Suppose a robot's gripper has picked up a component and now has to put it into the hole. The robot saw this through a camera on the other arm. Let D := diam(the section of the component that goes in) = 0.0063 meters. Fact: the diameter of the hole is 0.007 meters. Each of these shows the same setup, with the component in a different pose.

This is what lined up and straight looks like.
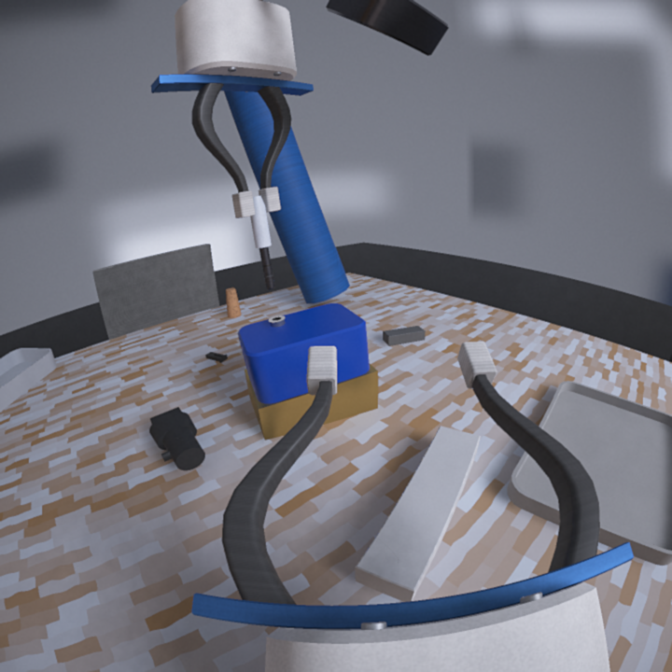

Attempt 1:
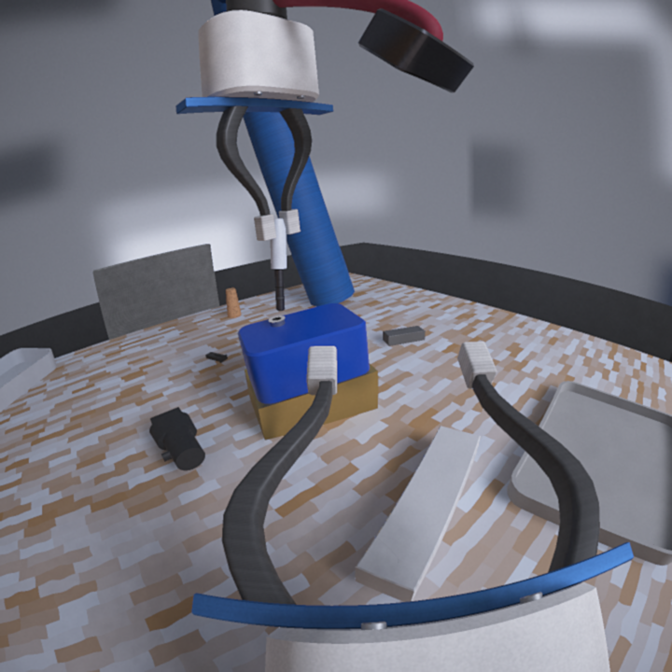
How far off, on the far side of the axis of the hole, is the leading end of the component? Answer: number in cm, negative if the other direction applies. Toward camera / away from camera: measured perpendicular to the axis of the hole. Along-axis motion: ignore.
-0.1

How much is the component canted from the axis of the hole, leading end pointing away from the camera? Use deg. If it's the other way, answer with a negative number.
-6

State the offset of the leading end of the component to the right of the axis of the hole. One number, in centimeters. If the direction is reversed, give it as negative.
+0.4

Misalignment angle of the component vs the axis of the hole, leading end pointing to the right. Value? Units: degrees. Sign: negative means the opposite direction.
-8

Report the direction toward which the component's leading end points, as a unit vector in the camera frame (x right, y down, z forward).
[0.00, 0.95, 0.31]

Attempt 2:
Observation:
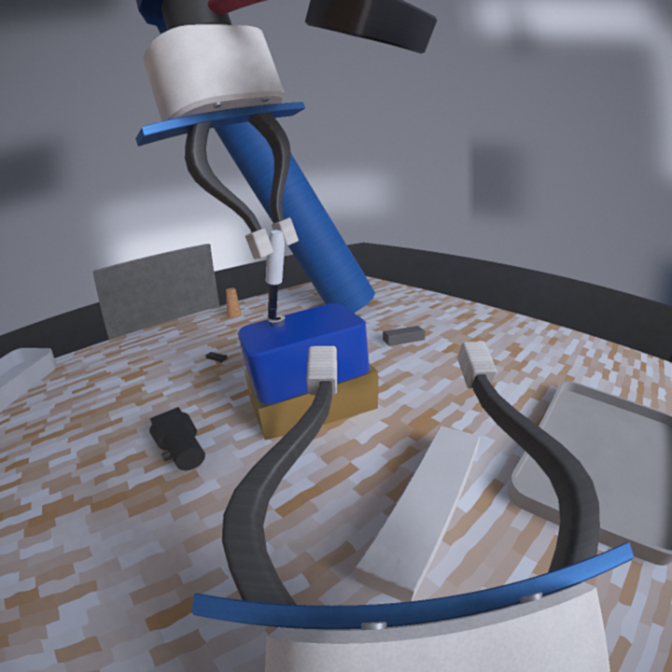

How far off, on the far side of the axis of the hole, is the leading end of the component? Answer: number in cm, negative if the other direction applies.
-0.2

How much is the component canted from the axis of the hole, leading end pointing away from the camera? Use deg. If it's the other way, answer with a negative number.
+15

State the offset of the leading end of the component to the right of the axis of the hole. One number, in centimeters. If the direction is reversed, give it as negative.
-0.3

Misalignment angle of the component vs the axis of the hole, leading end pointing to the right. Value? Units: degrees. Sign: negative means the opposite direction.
-11

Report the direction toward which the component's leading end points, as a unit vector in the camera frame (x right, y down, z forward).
[-0.14, 0.80, 0.59]

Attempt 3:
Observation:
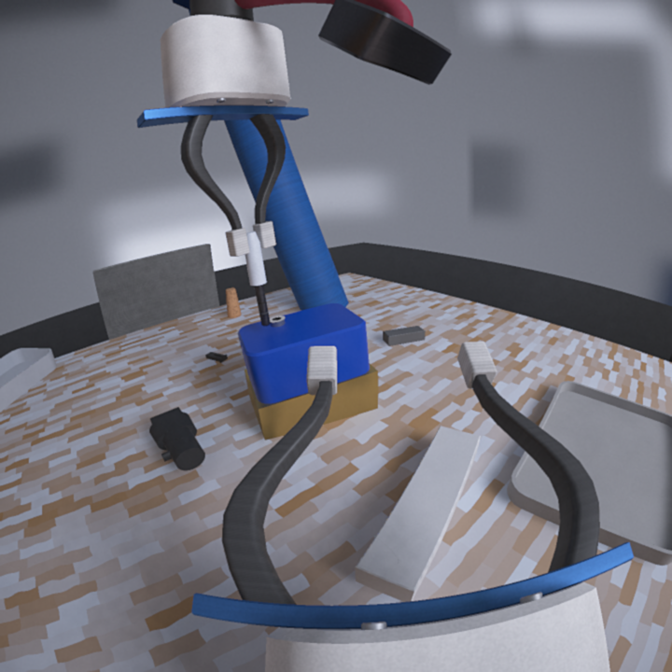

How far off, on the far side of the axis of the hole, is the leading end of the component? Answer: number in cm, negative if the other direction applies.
-0.9

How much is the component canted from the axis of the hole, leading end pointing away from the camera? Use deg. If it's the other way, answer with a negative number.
0

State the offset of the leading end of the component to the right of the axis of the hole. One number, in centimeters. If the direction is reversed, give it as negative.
-0.8

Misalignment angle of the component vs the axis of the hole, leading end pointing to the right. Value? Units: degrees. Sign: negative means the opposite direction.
-1

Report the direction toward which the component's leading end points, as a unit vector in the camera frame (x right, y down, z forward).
[0.10, 0.90, 0.42]
